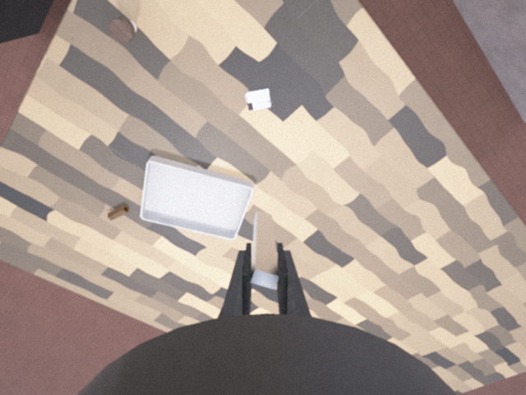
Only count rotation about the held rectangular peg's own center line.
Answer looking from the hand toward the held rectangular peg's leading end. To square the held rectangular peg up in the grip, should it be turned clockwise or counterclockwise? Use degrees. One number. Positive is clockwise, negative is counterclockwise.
-18.4

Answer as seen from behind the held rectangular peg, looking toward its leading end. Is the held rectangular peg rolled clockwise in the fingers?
yes

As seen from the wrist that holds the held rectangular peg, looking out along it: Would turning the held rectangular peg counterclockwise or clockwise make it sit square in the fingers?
counterclockwise
